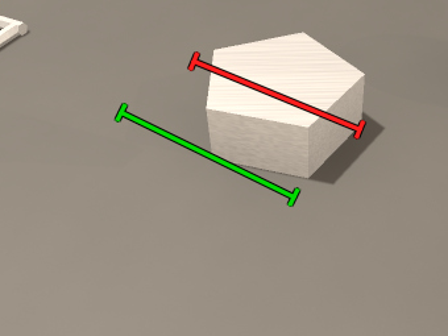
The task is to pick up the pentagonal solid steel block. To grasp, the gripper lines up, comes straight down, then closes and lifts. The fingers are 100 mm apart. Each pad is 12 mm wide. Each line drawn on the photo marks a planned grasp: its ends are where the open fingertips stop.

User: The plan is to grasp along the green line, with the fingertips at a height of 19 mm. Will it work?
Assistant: No.
